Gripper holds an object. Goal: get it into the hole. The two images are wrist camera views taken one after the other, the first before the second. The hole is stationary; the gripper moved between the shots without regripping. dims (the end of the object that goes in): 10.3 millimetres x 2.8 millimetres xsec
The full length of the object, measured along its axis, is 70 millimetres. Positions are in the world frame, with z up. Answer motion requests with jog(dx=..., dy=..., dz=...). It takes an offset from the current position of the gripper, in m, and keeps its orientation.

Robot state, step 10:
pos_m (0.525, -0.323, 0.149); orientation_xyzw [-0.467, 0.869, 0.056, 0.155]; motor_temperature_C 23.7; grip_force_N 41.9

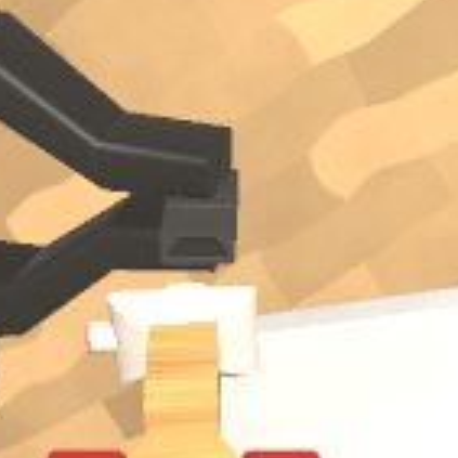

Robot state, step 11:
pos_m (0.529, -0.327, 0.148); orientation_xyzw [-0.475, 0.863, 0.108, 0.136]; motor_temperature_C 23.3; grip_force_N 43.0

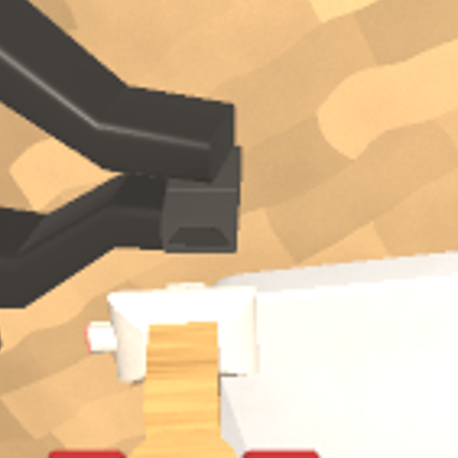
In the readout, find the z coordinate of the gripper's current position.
0.148 m
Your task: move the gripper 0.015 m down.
jog(dx=0.000, dy=0.000, dz=-0.015)
